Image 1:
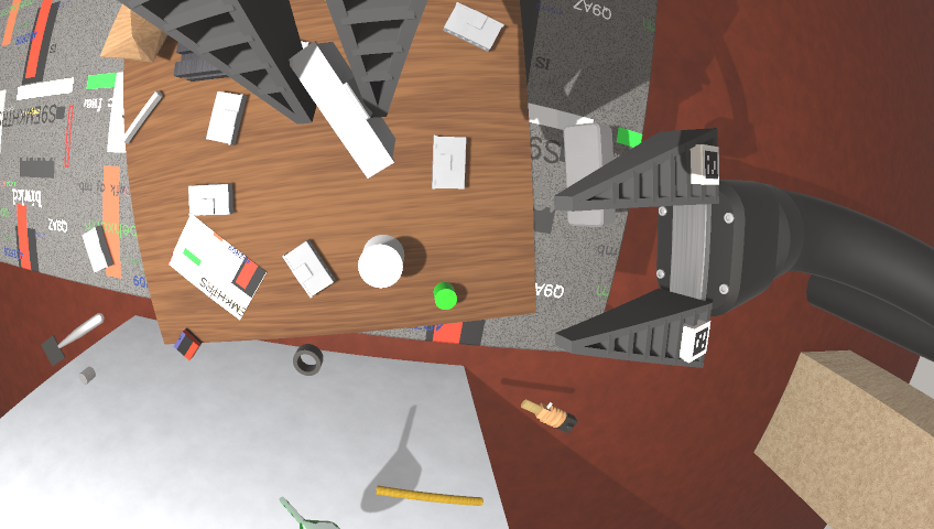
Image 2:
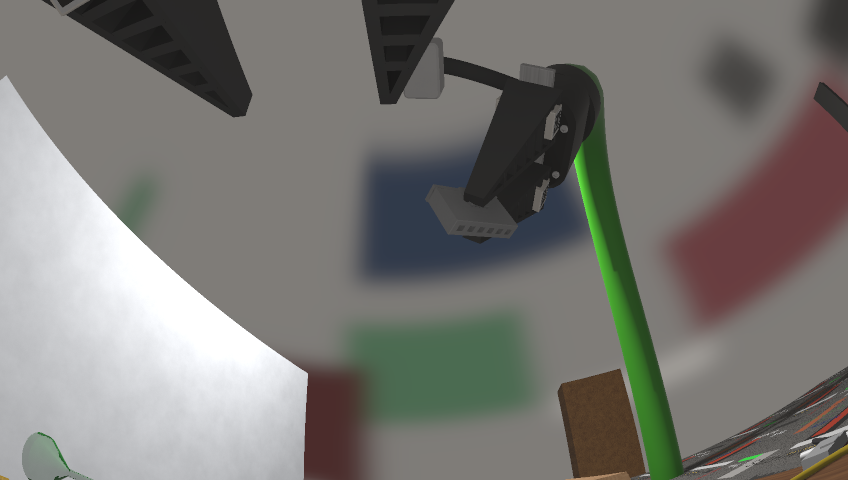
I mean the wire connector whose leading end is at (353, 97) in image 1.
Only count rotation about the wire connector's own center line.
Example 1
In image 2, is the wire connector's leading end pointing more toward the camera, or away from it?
Toward

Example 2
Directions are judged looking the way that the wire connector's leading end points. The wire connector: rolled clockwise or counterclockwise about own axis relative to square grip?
Counterclockwise

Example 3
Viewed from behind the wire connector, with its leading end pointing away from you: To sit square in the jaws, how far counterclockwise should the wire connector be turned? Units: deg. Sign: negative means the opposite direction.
-28

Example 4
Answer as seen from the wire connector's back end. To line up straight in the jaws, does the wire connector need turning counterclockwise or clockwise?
Clockwise
